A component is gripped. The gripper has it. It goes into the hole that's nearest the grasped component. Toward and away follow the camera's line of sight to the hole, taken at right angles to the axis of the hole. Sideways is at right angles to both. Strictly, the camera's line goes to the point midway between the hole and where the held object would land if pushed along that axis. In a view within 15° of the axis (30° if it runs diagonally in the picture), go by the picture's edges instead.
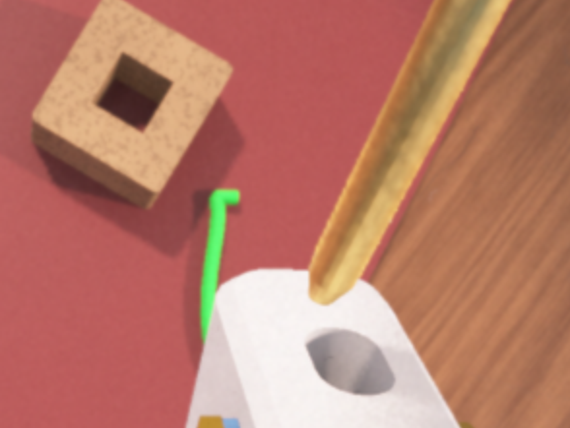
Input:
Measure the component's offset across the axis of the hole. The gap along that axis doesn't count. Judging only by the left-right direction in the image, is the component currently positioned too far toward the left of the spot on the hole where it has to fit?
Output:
Yes
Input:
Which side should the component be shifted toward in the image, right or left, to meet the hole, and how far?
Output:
Right, 5.7 mm
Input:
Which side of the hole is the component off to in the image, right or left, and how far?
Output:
Left, 5.7 mm
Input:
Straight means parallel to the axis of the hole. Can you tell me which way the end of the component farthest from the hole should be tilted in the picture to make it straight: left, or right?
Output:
Left
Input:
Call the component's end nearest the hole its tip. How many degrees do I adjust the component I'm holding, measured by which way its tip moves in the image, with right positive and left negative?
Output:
8°
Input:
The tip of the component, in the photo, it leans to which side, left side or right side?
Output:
left
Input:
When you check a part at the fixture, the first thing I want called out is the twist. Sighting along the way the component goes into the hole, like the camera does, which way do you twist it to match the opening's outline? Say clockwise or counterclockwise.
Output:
counterclockwise
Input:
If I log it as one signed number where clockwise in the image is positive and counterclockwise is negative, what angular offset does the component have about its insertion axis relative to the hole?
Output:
23°
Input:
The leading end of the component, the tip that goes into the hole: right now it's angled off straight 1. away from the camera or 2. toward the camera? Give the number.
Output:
1
